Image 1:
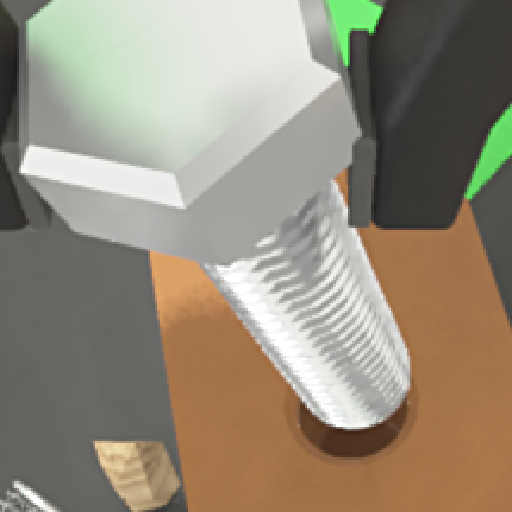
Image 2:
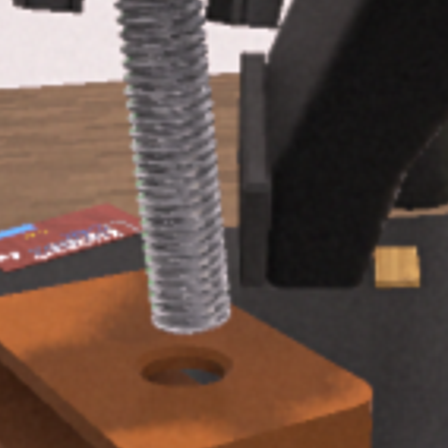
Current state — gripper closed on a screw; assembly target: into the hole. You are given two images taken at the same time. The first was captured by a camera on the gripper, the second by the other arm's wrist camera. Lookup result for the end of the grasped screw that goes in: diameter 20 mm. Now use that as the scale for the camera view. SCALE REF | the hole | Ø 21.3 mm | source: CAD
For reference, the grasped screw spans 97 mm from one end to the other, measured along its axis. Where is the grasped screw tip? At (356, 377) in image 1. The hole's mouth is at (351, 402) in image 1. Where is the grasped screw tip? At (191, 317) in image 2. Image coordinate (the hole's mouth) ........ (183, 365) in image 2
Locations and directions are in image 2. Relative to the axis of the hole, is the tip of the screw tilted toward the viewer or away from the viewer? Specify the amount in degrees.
away, 5.8°

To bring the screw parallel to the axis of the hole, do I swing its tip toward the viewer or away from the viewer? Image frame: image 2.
toward

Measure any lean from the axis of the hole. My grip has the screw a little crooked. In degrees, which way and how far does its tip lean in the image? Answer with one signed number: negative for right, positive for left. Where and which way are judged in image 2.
-5.3°

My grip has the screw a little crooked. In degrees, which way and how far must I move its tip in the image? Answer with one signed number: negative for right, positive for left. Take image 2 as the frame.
5.3°

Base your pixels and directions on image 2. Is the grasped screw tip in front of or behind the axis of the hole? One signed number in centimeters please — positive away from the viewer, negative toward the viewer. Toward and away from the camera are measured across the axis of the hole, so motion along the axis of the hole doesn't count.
+0.03
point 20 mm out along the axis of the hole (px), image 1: (342, 359)
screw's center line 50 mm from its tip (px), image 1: (284, 254)
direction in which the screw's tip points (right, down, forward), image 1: [0.23, 0.44, 0.87]
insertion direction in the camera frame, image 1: [0.11, 0.50, 0.86]
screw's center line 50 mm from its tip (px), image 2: (171, 122)
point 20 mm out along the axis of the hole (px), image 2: (183, 290)
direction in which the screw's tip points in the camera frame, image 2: [0.08, 0.88, 0.46]
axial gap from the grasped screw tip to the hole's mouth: 1.29 cm
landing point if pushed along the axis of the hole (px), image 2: (191, 365)
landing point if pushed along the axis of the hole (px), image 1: (361, 404)

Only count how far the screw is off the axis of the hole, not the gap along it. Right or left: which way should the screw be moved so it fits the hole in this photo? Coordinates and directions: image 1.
left

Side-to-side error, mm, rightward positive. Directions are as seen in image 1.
1.9 mm
